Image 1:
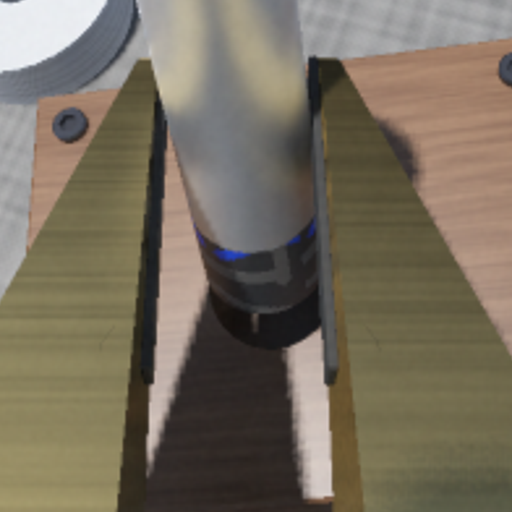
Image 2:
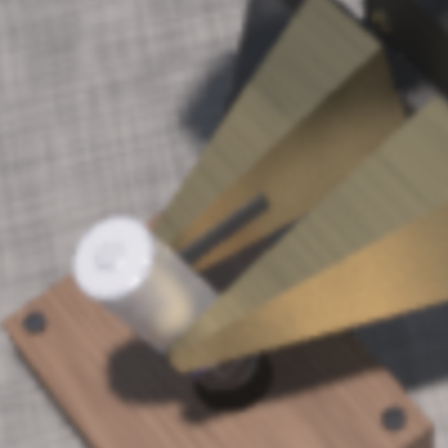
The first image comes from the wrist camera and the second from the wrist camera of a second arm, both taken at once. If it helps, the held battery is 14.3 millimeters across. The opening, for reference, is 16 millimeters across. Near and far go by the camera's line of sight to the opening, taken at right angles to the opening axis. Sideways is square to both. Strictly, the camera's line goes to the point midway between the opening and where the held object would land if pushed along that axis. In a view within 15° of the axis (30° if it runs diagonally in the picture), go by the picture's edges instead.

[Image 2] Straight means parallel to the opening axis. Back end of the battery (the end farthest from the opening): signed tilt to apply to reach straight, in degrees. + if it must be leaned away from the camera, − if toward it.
3°
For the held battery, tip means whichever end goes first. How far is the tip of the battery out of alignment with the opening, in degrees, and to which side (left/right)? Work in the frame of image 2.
16 degrees, right
